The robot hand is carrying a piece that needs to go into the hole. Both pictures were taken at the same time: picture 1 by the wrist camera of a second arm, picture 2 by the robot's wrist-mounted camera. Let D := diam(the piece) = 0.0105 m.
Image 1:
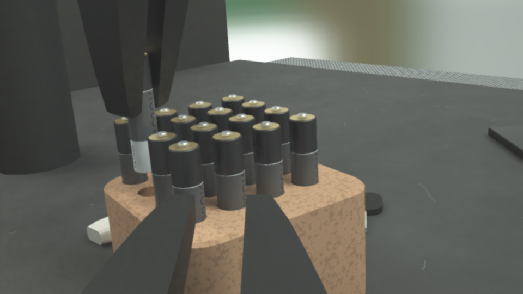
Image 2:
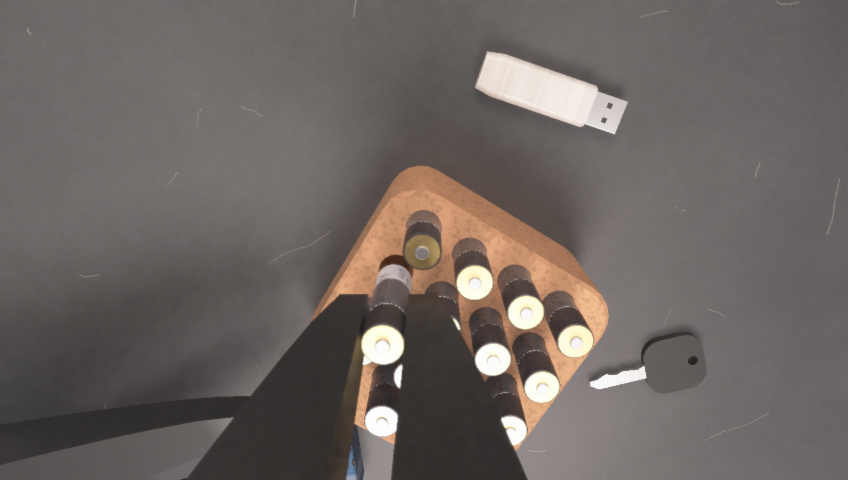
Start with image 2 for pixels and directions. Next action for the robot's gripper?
It's lined up and straight, so guide it straight in.
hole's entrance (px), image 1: (151, 191)
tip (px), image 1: (148, 168)
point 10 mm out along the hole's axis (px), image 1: (148, 167)
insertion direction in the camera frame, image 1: [0.06, 0.95, 0.30]
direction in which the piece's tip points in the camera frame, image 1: [0.06, 0.95, 0.30]
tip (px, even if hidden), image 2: (394, 280)
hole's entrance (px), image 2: (396, 271)
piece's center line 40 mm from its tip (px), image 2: (384, 337)
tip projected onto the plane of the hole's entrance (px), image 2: (396, 270)
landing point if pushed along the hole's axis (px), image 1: (151, 191)
